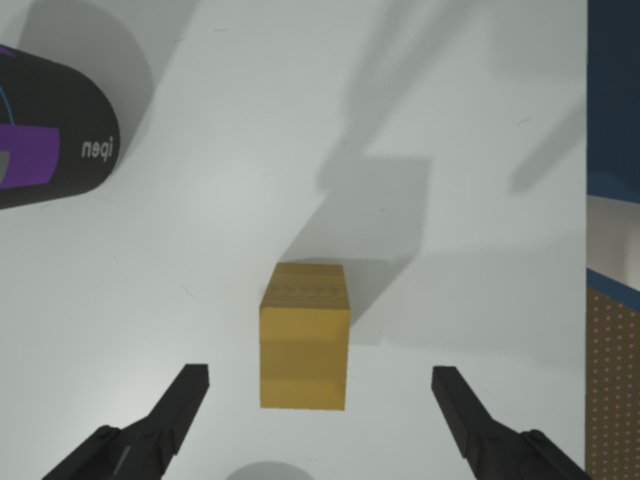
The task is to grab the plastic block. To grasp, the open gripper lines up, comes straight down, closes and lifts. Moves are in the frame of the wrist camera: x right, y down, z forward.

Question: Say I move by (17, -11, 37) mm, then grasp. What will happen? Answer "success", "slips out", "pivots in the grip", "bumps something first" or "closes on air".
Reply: success
